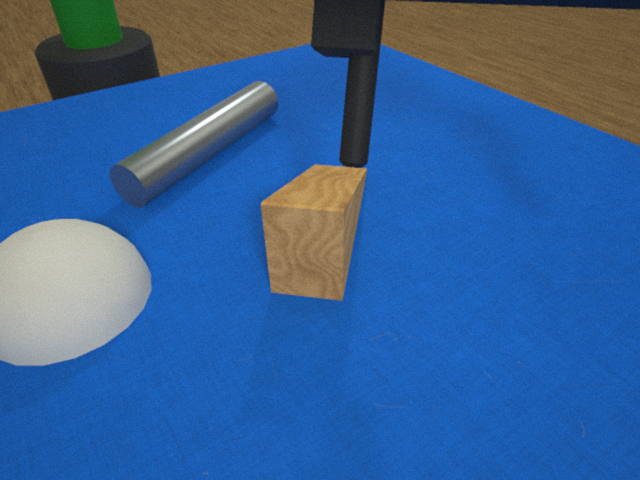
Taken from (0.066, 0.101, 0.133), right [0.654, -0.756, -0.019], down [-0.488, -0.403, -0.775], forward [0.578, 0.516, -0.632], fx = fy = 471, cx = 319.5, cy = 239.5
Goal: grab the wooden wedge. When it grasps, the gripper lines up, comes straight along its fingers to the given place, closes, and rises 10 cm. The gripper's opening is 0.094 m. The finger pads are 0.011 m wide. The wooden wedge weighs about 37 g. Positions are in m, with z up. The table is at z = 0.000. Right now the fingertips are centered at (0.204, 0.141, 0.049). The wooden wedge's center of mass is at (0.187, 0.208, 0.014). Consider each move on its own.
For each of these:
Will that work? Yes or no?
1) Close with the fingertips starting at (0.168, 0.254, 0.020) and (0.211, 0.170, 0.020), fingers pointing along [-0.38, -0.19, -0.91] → Yes
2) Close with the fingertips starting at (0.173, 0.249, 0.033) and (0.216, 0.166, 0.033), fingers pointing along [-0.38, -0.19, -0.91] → No
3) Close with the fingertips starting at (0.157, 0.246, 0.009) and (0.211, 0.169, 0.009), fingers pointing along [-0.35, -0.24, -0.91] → Yes
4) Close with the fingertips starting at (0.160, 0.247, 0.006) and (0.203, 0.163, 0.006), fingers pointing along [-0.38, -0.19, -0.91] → Yes
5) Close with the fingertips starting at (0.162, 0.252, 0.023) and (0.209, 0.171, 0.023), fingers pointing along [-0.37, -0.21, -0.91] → Yes
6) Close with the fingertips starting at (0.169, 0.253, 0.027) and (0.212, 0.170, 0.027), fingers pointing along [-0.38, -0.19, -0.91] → No
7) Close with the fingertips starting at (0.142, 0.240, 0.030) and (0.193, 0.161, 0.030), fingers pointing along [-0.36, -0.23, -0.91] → Yes
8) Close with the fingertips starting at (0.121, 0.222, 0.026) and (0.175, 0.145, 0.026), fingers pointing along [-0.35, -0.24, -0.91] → No
